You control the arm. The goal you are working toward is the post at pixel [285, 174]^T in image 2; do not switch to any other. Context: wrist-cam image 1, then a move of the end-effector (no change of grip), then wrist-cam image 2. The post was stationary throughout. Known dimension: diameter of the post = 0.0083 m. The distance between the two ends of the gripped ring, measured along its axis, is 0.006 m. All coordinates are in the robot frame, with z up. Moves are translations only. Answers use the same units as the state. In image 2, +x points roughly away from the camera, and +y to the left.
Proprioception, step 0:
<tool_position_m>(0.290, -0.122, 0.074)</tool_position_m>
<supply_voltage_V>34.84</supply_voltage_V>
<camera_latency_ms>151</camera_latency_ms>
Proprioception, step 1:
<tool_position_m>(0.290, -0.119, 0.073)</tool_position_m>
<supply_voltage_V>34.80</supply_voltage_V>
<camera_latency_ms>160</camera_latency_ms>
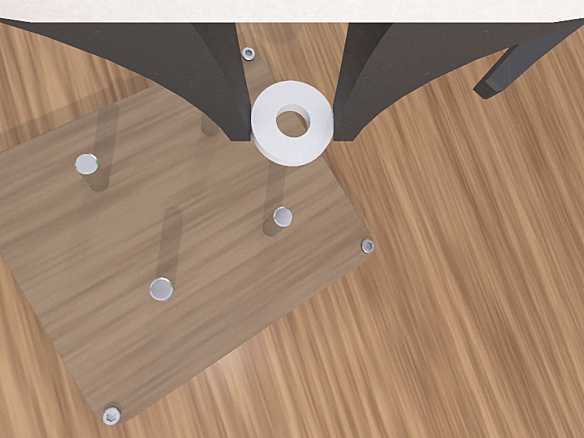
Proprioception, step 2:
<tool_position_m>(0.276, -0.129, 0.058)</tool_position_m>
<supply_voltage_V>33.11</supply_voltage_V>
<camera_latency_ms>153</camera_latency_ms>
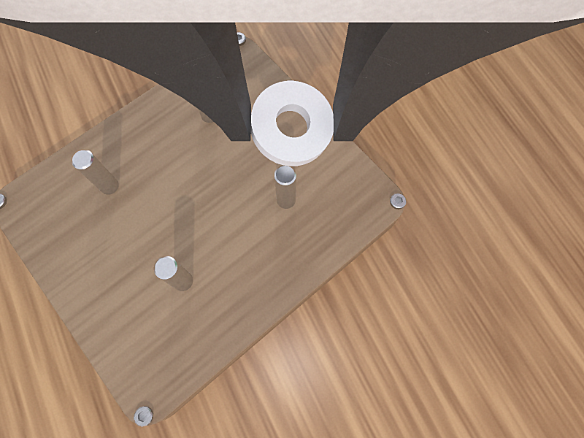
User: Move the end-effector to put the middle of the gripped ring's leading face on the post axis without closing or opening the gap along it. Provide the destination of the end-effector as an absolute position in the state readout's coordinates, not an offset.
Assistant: (0.264, -0.127, 0.058)
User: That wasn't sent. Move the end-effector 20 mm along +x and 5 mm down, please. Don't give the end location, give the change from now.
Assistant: (0.020, 0.000, -0.005)
